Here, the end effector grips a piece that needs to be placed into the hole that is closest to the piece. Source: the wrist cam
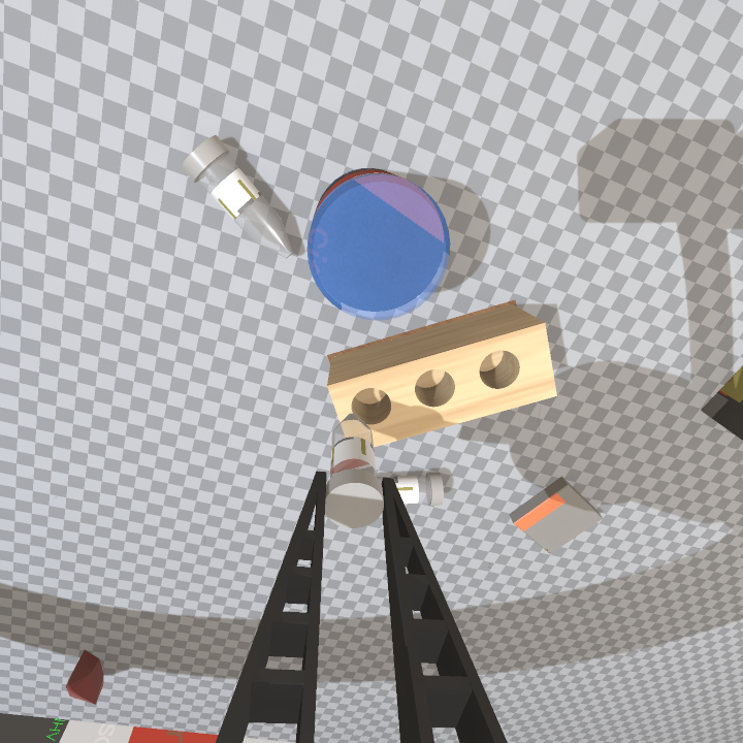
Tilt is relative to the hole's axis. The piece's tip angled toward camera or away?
toward

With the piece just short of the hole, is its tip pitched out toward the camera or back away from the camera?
Out toward the camera

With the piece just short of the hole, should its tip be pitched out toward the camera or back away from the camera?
Back away from the camera

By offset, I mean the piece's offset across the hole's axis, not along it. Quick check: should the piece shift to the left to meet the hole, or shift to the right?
It should shift to the right.

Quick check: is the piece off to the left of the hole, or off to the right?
It's off to the left.
